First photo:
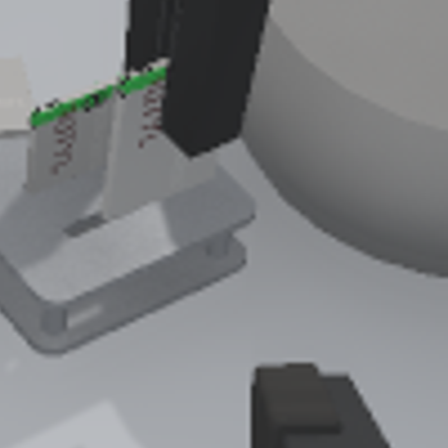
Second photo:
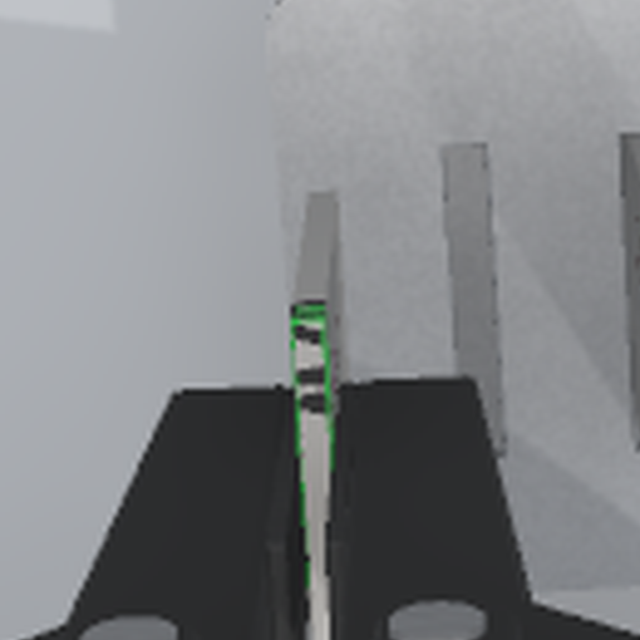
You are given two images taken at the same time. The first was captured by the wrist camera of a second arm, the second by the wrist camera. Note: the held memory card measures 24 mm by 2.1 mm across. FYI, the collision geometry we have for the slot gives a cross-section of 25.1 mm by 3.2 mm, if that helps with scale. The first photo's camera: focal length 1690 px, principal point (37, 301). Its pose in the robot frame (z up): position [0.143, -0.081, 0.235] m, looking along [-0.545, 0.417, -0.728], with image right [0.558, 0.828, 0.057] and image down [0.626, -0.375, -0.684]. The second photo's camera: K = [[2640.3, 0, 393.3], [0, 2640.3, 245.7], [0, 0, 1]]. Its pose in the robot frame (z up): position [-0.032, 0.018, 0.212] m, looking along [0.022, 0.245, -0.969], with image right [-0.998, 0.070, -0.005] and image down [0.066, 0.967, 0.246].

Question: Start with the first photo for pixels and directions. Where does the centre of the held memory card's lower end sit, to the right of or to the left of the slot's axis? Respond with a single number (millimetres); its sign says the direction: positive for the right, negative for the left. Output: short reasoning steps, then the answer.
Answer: Leading end at (157, 196), slot at (120, 209)
Gap along the axis ≈ 12.1 mm
Pushed straight in, it lands at (150, 244)
Its miss has a component of 34.5 px to the right
Scale that way ≈ 5.33 px/mm
Offset = 34.5 / 5.33 = 6.5 mm
=> 6.5
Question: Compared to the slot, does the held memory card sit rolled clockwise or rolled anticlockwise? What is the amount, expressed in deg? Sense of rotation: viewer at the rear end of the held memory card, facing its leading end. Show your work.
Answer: Across its leading end, its midline runs from (103, 219) to (210, 175)
Matched to the slot, that would run from (103, 219) to (209, 175)
So it's rolled about 1° clockwise
=> 1° clockwise
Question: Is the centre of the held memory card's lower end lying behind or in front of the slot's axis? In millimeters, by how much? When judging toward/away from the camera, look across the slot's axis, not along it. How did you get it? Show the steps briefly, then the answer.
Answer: The first photo: leading end at (157, 196), slot at (120, 209)
The second photo: leading end at (333, 349), slot at (474, 305)
Let g be the gap along the axis, d the offset away from the first photo's camera, and s the offset to the right in the first photo
s ≈ 6.5 mm
In the first photo it looks 3.0 mm out along the axis: 0.73 g + 0.69 d - 0.01 s = 3.0
In the second photo it looks -10.5 mm across the axis (right is positive): 0.73 d - 0.68 s = -10.5
Solving: g = 12.1 mm, d = -8.3 mm
=> 8.3 mm in front
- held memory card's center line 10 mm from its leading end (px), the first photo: (164, 155)
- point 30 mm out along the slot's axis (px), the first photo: (136, 86)
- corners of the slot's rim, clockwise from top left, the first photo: (61, 227), (168, 181), (178, 191), (71, 237)
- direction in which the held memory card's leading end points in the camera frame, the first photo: [-0.07, 0.69, 0.72]
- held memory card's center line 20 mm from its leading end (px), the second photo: (325, 441)
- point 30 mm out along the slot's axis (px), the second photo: (485, 426)
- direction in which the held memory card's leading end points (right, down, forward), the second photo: [0.00, -0.26, 0.96]
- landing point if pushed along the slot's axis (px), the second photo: (337, 305)
